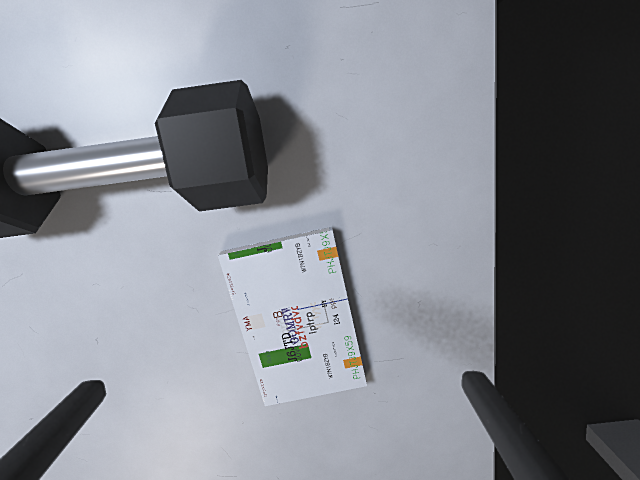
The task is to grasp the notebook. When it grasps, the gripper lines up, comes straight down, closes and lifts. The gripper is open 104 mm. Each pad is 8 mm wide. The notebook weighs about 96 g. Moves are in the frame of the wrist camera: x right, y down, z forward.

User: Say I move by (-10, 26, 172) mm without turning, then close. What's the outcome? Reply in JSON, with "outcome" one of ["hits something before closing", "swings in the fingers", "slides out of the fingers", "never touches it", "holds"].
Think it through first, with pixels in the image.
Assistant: Open fingertips: (224, 330) and (360, 327)
Their height above the table: 7 mm
Way in: clear.
The fingers overlap it by 4 mm from their tips.
Width at the pads: 84 mm
Once gripped, the pads press on it about 10° from head-on.
Weight: about 96 g
Center of mass: (296, 320), 7 mm horizontally from the middle of where it's gripped
The pads can hold that.
Answer: {"outcome": "holds"}
